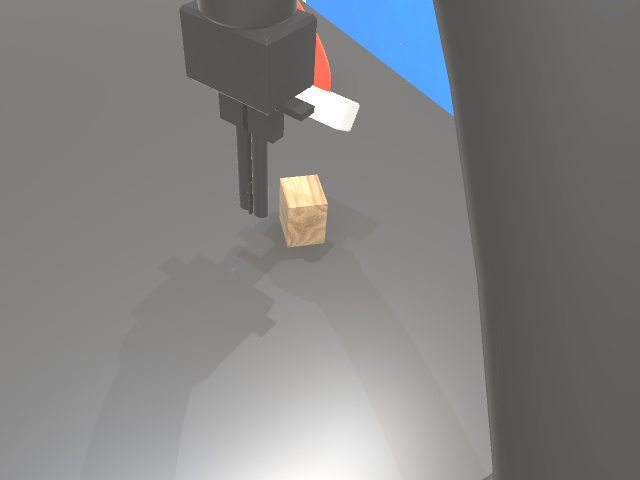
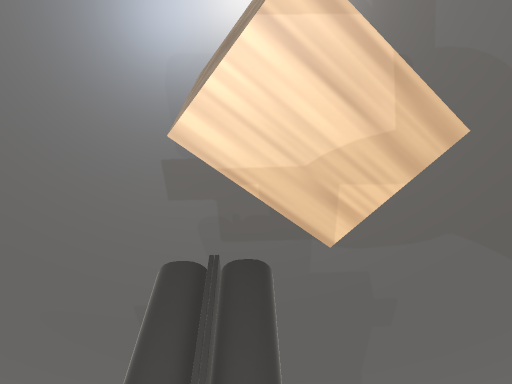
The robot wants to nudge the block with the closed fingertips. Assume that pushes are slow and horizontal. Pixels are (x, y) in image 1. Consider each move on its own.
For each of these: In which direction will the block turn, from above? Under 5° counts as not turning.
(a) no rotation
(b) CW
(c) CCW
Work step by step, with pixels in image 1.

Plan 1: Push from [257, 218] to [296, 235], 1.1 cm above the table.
Center of mass: [302, 211]
Looking along the push, its line passes 1.9 cm right of the center of mass.
Pushing on the right turns it counterclockwise.
Answer: c

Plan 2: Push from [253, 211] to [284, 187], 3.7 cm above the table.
Center of mass: [302, 211]
Looking along the push, its line passes 2.1 cm left of the center of mass.
Pushing on the left turns it clockwise.
Answer: b

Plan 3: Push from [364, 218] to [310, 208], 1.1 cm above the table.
Center of mass: [302, 211]
Looking along the push, its line passes 1.8 cm right of the center of mass.
Pushing on the right turns it counterclockwise.
Answer: c

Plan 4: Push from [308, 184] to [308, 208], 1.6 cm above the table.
Center of mass: [302, 211]
Looking along the push, its line passes 0.6 cm left of the center of mass.
Pushing on the left turns it clockwise.
Answer: b

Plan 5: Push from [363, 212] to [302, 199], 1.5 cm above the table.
Center of mass: [302, 211]
Looking along the push, its line passes 2.3 cm right of the center of mass.
Pushing on the right turns it counterclockwise.
Answer: c

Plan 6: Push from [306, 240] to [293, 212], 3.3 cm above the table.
Center of mass: [302, 211]
Looking along the push, its line passes 1.2 cm left of the center of mass.
Pushing on the left turns it clockwise.
Answer: b

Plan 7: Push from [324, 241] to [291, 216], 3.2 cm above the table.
Center of mass: [302, 211]
Looking along the push, its line passes 1.9 cm left of the center of mass.
Pushing on the left turns it clockwise.
Answer: b

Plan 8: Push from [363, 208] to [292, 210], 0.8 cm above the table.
Center of mass: [302, 211]
Looking along the push, its line passes 1.7 cm right of the center of mass.
Pushing on the right turns it counterclockwise.
Answer: c
